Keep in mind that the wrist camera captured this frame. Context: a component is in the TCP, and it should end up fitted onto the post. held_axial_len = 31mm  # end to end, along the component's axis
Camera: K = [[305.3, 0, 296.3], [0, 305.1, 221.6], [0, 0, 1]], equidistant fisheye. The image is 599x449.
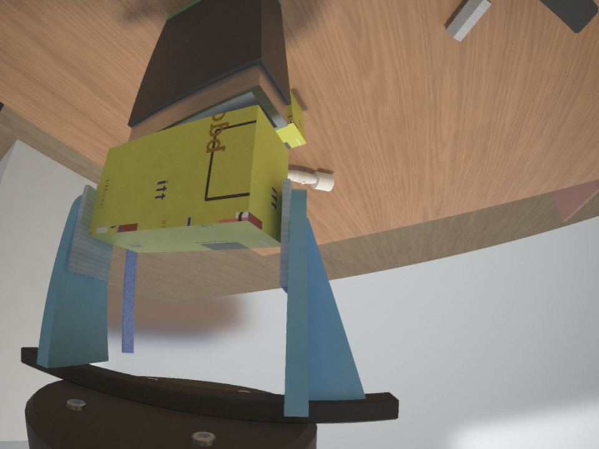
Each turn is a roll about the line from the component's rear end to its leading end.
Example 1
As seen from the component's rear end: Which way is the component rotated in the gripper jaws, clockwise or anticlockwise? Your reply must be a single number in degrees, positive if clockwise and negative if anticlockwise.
-16

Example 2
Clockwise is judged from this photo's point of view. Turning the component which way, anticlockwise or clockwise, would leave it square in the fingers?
Clockwise

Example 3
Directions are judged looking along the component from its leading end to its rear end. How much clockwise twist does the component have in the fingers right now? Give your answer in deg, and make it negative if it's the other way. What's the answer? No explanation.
16

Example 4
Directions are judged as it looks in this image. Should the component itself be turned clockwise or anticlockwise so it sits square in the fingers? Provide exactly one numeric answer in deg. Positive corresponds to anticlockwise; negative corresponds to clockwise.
-16
